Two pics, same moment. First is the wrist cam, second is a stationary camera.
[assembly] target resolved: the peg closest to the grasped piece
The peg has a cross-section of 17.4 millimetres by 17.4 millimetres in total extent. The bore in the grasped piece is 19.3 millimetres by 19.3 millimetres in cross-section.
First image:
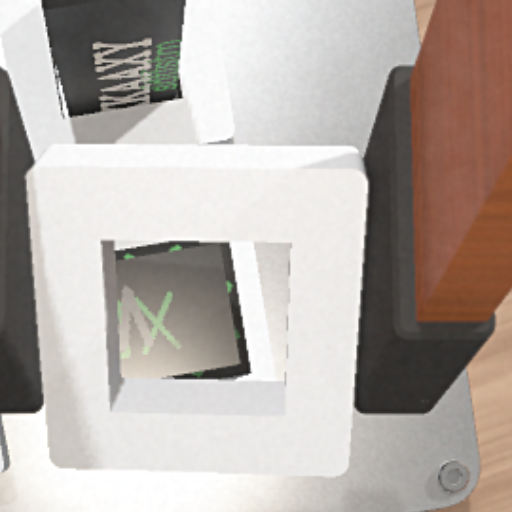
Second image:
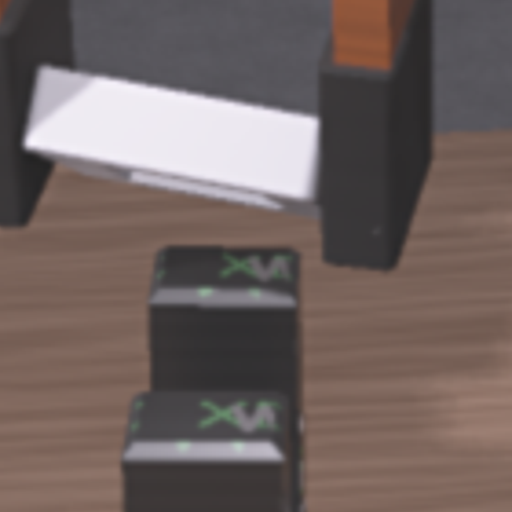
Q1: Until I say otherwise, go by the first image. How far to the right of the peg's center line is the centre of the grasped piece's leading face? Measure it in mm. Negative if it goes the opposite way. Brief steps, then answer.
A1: Lower end at (202, 300), peg at (170, 314)
Gap along the axis ≈ 10.3 mm
Pushed straight on, it lands at (197, 308)
Its miss has a component of 27.4 px to the right
Scale that way ≈ 8.22 px/mm
Offset = 27.4 / 8.22 = 3.3 mm
So: +3.3

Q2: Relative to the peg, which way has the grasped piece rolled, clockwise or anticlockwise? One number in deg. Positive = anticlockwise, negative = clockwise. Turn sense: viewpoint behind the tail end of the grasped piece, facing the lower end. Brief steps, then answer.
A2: Across its lower end, its midline runs from (53, 297) to (353, 302)
Matched to the peg, that would run from (57, 321) to (353, 277)
So it's rolled about 10° clockwise
So: -10

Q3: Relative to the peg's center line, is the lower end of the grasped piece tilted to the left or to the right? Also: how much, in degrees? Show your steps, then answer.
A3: Lower end at (202, 300)
10 mm back along its center line: (195, 333)
If it were straight, that would be at (207, 290)
The difference has a component of 11.0 px to the left
At about 9.52 px/mm, that's 11.0 / 9.52 = 1.2 mm
Its tail end leans asin(1.2 / 10) = 7° that way, so its lower end points to the right
So: Right, 7°

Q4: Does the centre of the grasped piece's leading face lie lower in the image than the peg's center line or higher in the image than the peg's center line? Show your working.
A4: Lower end at (202, 300), peg at (170, 314)
Gap along the axis ≈ 10.3 mm
Pushed straight on, it lands at (197, 308)
Its miss has a component of 5.8 px toward the top of the picture
Scale that way ≈ 8.36 px/mm
Offset = 5.8 / 8.36 = 0.7 mm
So: Higher

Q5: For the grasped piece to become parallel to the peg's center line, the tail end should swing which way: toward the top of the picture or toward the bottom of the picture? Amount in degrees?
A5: Up, 25°

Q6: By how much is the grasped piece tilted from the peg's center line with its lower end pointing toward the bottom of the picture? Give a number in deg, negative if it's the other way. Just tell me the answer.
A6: -25
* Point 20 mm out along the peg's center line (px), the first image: (175, 297)
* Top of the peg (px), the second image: (225, 267)
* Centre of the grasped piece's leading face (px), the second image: (194, 187)
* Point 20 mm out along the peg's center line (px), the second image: (220, 111)
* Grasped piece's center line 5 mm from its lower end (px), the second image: (201, 146)
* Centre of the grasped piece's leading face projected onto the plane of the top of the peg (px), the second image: (196, 267)

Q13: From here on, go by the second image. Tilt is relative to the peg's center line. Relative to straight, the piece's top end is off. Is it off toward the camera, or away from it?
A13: away
